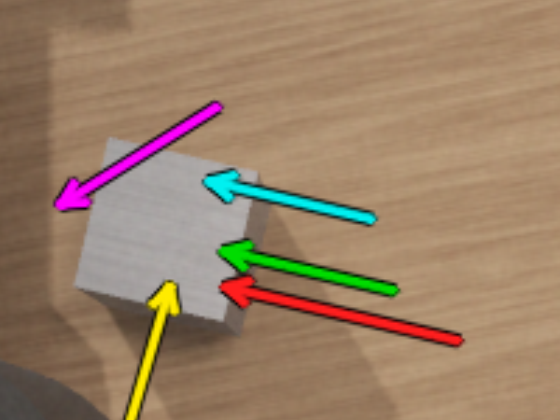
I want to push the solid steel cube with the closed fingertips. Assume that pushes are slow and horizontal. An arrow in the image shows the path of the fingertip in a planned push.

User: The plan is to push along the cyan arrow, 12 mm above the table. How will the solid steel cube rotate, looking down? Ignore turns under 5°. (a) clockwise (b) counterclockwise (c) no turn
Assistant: b

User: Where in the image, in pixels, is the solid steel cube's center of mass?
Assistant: [177, 242]

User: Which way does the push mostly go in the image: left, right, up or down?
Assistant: left

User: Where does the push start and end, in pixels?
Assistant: From [371, 218] to [209, 181]
